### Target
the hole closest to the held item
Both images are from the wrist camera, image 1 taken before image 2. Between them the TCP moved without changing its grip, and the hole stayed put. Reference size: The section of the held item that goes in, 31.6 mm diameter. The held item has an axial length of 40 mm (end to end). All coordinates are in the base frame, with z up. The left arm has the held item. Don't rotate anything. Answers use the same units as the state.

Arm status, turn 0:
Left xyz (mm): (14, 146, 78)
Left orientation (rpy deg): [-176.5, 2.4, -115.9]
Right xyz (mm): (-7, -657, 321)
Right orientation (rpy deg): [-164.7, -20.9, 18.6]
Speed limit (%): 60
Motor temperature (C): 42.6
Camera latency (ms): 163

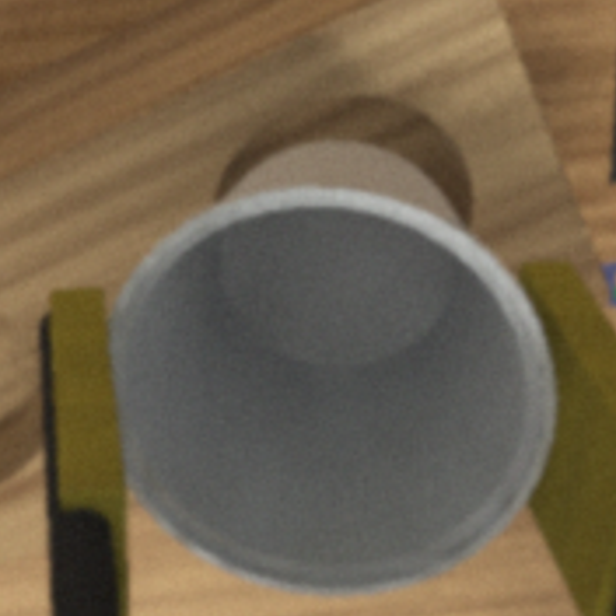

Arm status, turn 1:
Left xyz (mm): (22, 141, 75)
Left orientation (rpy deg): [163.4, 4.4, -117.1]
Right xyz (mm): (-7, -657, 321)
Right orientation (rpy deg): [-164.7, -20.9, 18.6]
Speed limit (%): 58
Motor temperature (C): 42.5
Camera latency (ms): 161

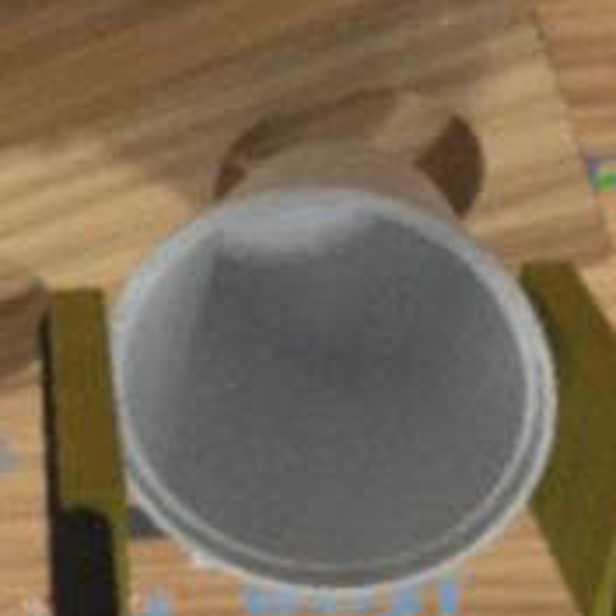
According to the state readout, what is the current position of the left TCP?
(22, 141, 75)
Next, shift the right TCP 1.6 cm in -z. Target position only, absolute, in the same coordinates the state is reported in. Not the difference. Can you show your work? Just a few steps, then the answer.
Now at (-7, -657, 321)
Move by (0, 0, -16)
x: -7 + 0 = -7
y: -657 + 0 = -657
z: 321 - 16 = 305
=> (-7, -657, 305)
